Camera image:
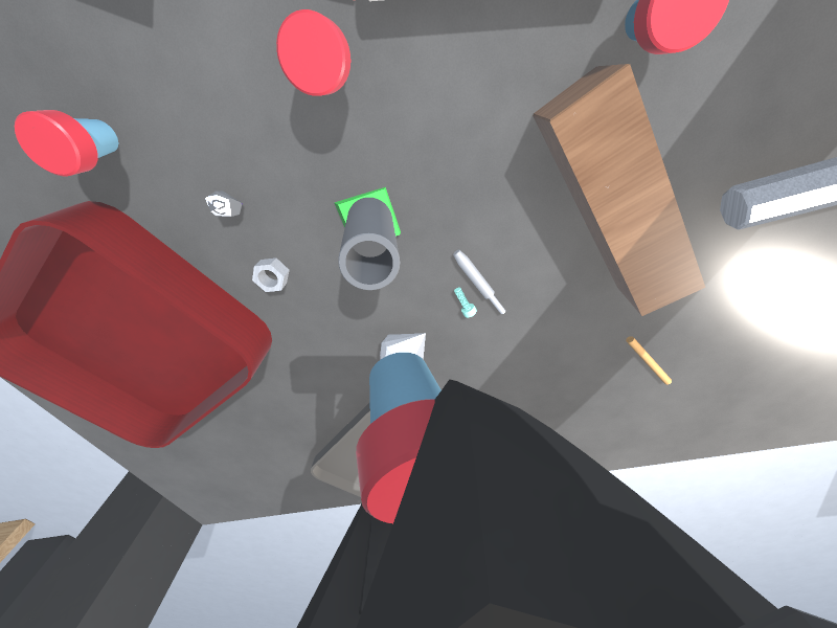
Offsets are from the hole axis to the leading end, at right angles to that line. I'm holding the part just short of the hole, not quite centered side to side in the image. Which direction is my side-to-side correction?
Leftward.
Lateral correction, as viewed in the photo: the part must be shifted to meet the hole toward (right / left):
Left
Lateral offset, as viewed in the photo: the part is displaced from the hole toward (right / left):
Right
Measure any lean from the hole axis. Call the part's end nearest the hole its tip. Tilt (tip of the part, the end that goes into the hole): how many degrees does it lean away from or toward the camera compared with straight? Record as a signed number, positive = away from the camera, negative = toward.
-4°
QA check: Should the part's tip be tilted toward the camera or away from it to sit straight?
The tip should be tilted 4° away from the camera.
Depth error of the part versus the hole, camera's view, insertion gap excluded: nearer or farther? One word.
farther
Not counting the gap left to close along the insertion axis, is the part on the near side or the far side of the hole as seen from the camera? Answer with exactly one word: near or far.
far
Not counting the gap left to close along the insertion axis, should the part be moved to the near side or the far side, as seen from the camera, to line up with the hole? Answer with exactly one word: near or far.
near
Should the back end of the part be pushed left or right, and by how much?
Left, 8°
